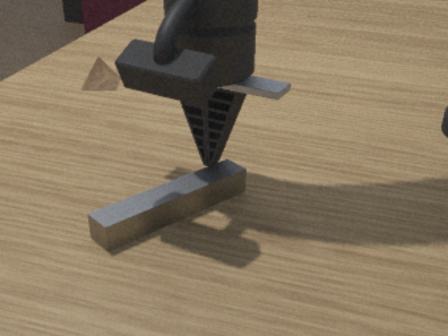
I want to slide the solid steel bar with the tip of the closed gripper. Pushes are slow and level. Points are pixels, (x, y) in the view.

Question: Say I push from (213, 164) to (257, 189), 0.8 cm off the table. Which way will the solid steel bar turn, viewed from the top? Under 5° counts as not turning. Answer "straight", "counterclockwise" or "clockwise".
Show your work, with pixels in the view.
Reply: In the view, it goes mostly right.
The center of mass is at (172, 201).
The push's line passes above the center of mass.
Pushing right, above the center of mass, turns it clockwise.
Answer: clockwise
